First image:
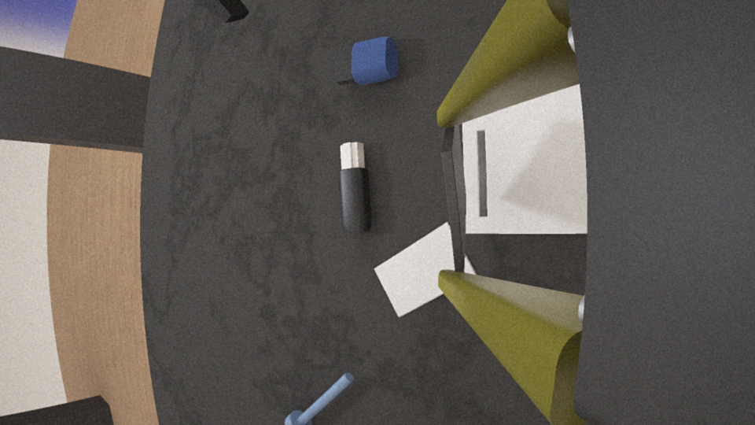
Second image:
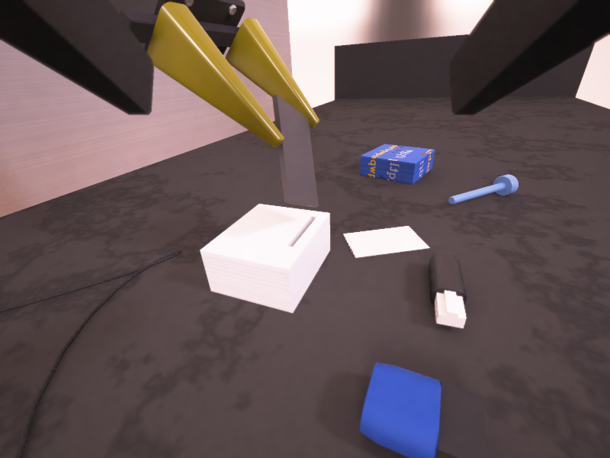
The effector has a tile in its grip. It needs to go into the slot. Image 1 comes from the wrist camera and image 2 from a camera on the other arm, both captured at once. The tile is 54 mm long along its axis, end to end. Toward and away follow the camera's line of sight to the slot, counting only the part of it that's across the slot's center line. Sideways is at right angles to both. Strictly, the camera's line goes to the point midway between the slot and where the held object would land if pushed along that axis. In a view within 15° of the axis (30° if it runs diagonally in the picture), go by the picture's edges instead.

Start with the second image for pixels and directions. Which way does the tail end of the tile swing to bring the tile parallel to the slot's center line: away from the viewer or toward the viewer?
Toward

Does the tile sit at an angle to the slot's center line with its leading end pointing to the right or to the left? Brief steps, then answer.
Leading end at [303, 204]
50 mm back along its center line: [292, 115]
If it were straight, that would be at [297, 105]
The difference has a component of 5.4 px to the left
At about 1.98 px/mm, that's 5.4 / 1.98 = 2.7 mm
Its tail end leans asin(2.7 / 50) = 3° that way, so its leading end points to the right
Answer: Right

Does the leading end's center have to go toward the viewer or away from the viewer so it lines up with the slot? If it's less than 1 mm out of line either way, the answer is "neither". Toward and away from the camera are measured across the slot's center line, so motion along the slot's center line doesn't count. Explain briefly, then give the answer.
The second image: leading end at [303, 204], slot at [302, 229]
The first image: leading end at [458, 154], slot at [482, 173]
Let g be the gap along the axis, d the offset away from the second image's camera, and s the offset to the right in the second image
s ≈ 1.2 mm
In the second image it looks 13.4 mm out along the axis: 0.87 g + 0.49 d = 13.4
In the first image it looks 11.2 mm out along the axis: 0.3 g - 0.69 d + 0.66 s = 11.2
Solving: g = 19.2 mm, d = -6.7 mm
Answer: Away
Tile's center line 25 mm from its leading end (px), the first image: [457, 177]
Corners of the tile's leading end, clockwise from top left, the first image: [449, 108], [456, 107], [466, 196], [459, 196]
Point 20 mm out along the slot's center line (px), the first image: [467, 167]
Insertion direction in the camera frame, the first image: [0.52, 0.01, 0.85]
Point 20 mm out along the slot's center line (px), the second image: [300, 198]
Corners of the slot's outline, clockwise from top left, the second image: [311, 215], [316, 216], [292, 246], [286, 245]
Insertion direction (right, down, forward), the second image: [0.05, 0.87, 0.49]
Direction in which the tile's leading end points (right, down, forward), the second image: [0.12, 0.99, -0.05]
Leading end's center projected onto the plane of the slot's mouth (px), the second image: [305, 235]
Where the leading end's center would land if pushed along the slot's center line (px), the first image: [473, 160]

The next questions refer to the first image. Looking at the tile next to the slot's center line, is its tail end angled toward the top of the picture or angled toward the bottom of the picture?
Down

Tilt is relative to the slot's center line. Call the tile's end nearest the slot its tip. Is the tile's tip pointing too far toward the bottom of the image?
No

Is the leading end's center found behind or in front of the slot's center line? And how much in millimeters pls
6.0 mm behind

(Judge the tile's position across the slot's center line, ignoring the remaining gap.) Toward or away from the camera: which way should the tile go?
Toward the camera
